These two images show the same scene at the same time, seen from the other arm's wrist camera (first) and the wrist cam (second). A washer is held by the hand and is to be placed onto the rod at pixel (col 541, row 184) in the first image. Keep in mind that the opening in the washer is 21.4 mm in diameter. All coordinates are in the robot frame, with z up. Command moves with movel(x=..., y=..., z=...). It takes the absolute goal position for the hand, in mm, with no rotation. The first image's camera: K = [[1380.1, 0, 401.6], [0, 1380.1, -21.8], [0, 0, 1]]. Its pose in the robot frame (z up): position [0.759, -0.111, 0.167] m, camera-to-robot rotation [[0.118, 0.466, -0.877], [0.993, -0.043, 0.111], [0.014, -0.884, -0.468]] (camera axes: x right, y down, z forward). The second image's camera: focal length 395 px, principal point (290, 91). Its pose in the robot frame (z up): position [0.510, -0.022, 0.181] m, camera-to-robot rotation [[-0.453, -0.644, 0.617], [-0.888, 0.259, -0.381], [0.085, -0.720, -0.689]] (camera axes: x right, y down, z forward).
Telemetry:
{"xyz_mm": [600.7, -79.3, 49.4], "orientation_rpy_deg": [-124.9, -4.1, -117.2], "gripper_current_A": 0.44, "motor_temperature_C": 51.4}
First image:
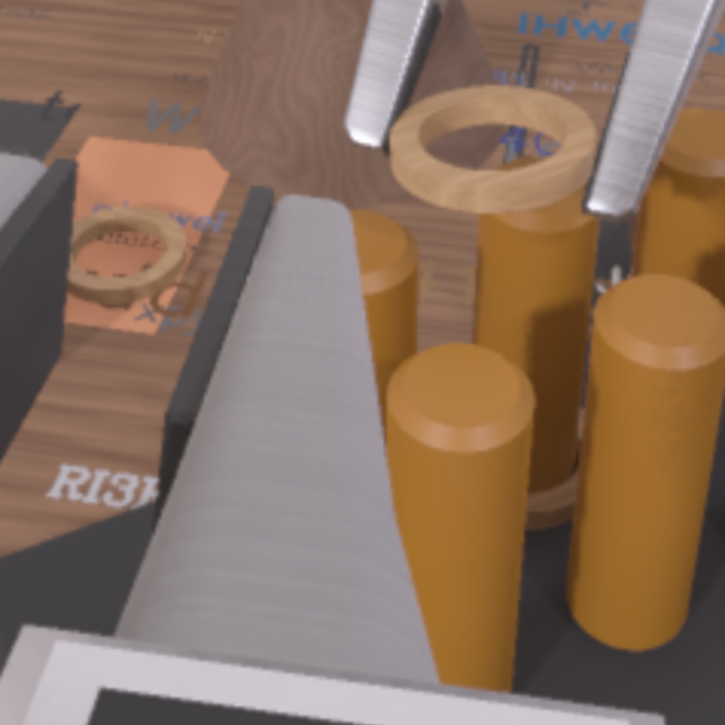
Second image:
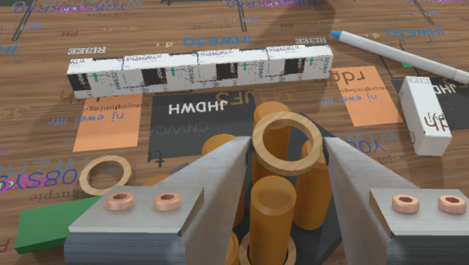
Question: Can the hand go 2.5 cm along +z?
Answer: movel(x=600.7, y=-79.3, z=74.4)

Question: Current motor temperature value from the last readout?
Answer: 51.4 C

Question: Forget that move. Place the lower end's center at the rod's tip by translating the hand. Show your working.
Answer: Now at [600.7, -79.3, 49.4]
Move by [-11.1, 10.2, -13.2]
x: 600.7 - 11.1 = 589.6
y: -79.3 + 10.2 = -69.1
z: 49.4 - 13.2 = 36.2
Answer: movel(x=589.6, y=-69.1, z=36.2)
